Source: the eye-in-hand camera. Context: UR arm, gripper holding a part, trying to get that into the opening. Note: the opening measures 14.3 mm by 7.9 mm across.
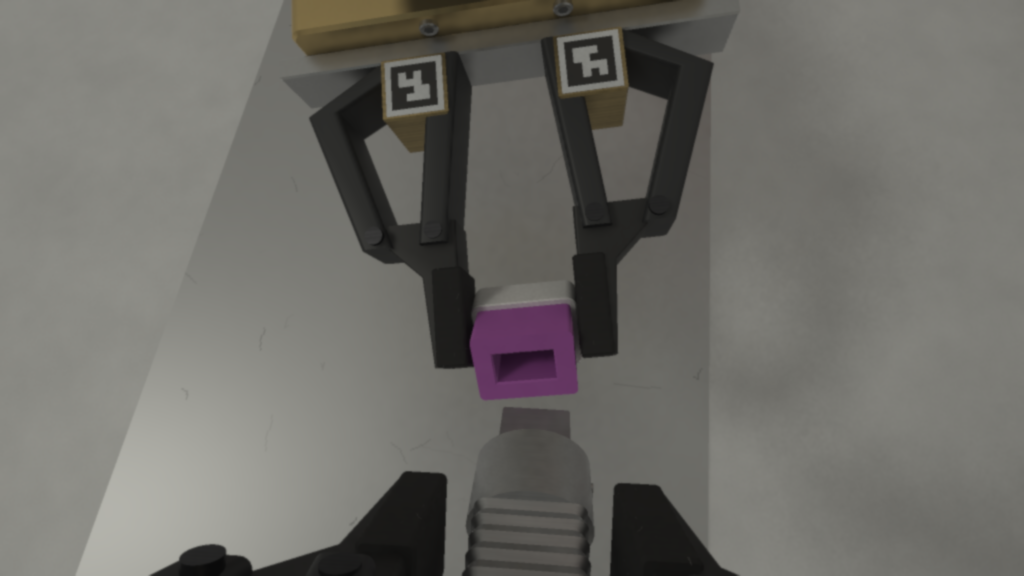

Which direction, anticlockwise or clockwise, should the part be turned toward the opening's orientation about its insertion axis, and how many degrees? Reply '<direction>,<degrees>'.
anticlockwise,9
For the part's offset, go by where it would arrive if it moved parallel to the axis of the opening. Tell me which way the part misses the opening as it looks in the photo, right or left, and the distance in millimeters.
Right, 3.0 millimeters
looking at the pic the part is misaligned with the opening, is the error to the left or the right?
to the right
